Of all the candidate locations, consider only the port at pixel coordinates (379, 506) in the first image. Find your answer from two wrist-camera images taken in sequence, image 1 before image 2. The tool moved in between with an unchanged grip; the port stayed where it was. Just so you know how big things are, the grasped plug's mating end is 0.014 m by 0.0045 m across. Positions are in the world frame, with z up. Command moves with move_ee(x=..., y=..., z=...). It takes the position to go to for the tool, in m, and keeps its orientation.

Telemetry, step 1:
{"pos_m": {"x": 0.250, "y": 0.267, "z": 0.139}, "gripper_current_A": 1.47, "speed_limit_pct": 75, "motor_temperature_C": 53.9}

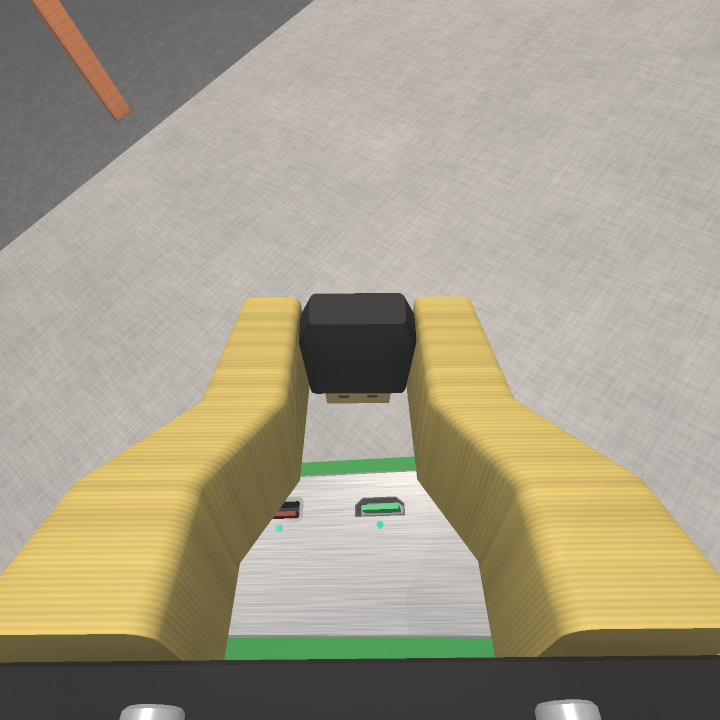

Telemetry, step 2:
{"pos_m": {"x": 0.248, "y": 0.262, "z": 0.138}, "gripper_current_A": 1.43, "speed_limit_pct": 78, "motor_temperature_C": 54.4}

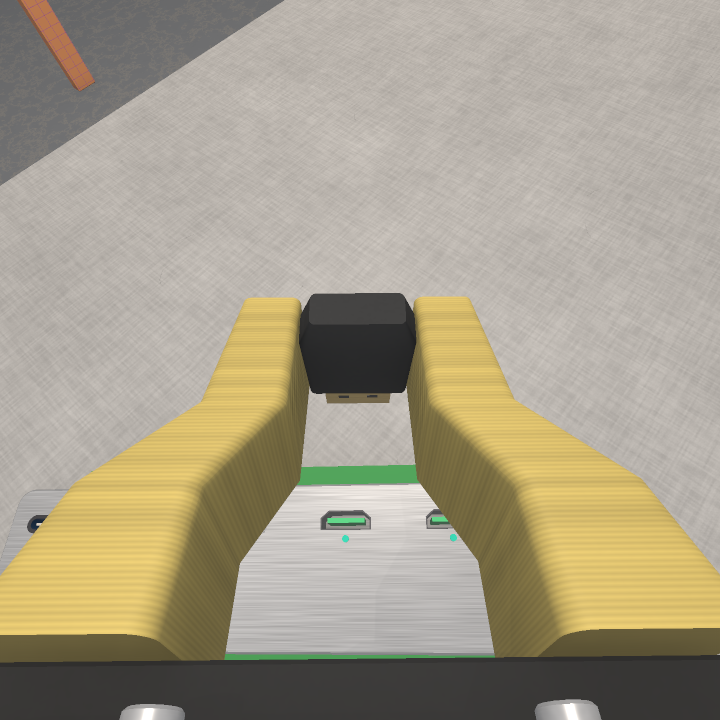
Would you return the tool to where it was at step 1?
move_ee(x=0.250, y=0.267, z=0.139)
